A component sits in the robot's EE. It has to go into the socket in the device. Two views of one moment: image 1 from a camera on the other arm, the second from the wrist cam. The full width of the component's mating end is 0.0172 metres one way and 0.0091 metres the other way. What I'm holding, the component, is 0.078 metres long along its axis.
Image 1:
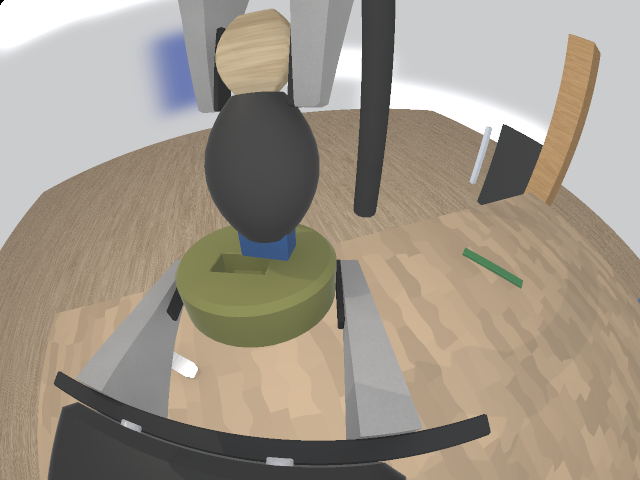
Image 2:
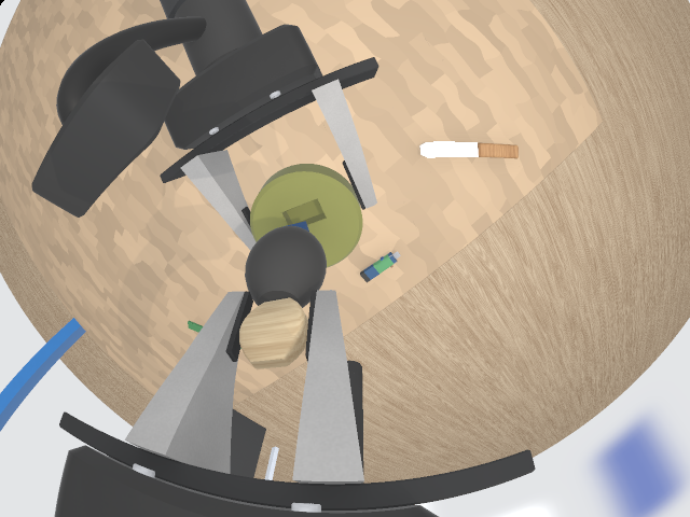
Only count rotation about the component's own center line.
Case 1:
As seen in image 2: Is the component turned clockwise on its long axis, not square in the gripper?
No

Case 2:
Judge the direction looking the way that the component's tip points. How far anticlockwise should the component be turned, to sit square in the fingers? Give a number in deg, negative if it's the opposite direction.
-11

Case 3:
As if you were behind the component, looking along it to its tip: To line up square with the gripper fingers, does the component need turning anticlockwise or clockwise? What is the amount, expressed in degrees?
Clockwise, 11°
